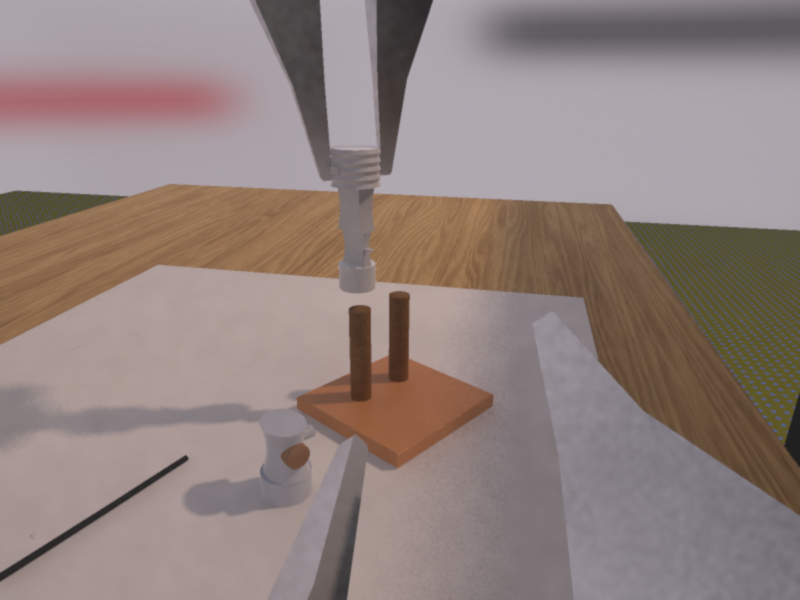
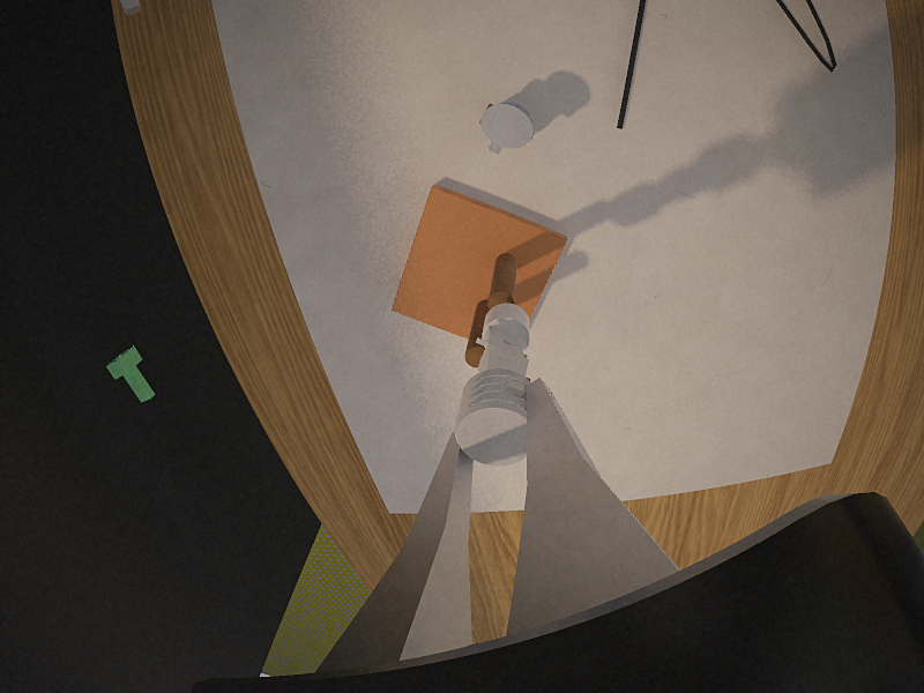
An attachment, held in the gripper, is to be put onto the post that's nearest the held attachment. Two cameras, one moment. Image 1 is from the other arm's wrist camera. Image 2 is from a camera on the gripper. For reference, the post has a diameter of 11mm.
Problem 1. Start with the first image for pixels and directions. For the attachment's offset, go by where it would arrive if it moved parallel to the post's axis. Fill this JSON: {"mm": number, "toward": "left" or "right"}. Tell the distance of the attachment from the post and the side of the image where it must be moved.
{"mm": 1.0, "toward": "right"}
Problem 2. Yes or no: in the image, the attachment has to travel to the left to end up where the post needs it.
No
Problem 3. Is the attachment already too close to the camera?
No
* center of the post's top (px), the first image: (359, 308)
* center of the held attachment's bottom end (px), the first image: (357, 287)
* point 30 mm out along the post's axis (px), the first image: (358, 250)
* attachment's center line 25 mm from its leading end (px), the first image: (356, 238)
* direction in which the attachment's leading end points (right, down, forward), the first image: [-0.01, 0.93, 0.36]
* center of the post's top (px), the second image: (501, 304)
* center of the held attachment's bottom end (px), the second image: (507, 323)
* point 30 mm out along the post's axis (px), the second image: (496, 340)
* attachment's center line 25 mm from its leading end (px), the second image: (504, 356)
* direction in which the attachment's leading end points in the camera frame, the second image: [0.12, -0.50, 0.86]
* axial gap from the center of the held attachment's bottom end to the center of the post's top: 0.0096 m
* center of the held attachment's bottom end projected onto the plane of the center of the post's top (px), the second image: (508, 312)
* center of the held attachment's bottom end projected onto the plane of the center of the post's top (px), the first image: (357, 305)
